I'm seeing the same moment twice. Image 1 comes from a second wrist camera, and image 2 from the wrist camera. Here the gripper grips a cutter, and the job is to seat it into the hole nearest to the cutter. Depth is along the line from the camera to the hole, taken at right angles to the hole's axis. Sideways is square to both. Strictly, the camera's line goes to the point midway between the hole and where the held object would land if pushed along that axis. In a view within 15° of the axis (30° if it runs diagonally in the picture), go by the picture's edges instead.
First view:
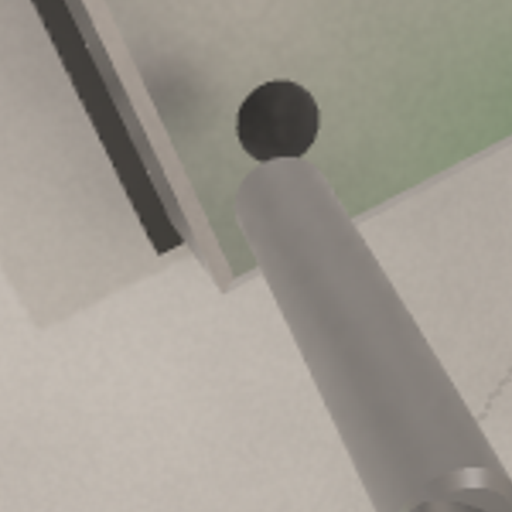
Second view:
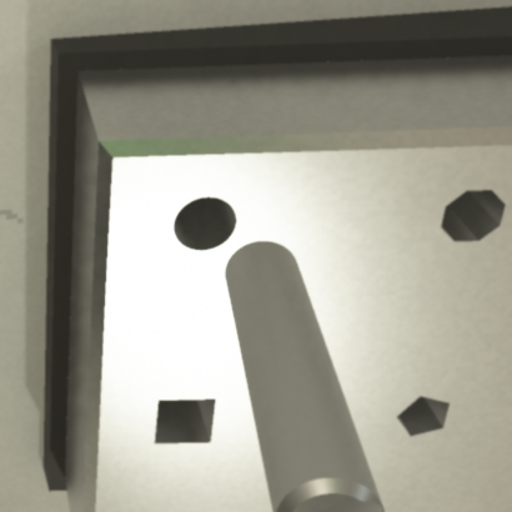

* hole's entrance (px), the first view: [278, 122]
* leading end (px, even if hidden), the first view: [279, 197]
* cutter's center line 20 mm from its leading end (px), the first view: [375, 371]
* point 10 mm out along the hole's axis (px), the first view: [320, 158]
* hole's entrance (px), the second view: [204, 224]
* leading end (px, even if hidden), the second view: [260, 269]
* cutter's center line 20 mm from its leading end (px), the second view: [296, 401]
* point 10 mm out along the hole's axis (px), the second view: [228, 278]
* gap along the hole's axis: 15.4 mm
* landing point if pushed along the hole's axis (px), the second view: [219, 185]
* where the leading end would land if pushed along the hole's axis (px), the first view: [220, 136]
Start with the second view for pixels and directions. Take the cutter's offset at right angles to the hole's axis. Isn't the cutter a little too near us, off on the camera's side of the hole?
Yes
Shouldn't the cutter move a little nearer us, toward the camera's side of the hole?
No
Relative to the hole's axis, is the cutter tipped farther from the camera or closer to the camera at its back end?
closer
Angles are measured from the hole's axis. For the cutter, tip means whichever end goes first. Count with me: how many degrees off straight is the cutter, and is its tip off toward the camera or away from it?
8.3 degrees, away from the camera.
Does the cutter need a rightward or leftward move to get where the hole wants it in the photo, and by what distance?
Leftward, 2.8 mm
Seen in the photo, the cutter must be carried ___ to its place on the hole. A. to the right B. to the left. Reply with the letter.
B
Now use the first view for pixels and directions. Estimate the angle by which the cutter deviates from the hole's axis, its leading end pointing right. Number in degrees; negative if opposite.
1.4
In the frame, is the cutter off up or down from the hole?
down
